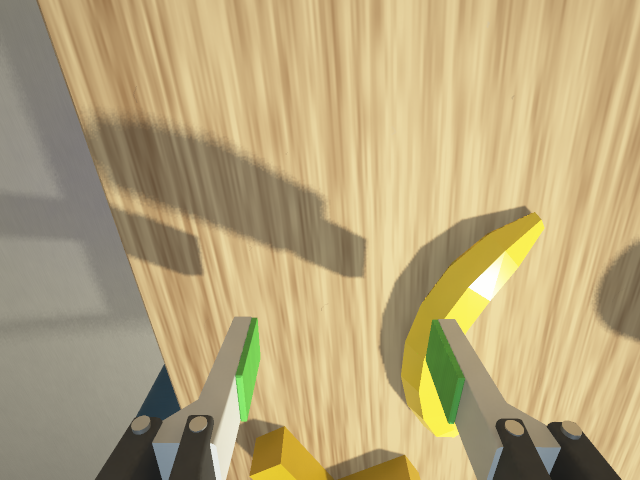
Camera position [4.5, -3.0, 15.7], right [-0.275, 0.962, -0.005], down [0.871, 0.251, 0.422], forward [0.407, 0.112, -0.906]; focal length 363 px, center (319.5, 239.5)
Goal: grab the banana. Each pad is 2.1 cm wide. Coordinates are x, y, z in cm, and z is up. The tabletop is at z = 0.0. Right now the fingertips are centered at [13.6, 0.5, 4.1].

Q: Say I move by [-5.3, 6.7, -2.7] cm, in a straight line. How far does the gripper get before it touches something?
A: All the way

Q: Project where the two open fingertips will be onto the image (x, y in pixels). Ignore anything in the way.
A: [448, 236] and [606, 237]

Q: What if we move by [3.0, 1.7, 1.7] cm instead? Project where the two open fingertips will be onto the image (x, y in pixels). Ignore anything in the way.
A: [278, 432] and [448, 433]

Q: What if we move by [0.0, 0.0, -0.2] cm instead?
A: [260, 334] and [427, 336]

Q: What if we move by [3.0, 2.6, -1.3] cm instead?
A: [305, 379] and [447, 380]

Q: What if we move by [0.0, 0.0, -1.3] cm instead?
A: [263, 318] and [420, 319]

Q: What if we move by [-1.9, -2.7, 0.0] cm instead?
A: [199, 283] and [381, 285]

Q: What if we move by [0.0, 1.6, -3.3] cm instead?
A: [301, 300] and [440, 301]

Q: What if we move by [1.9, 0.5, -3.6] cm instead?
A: [271, 321] and [403, 323]
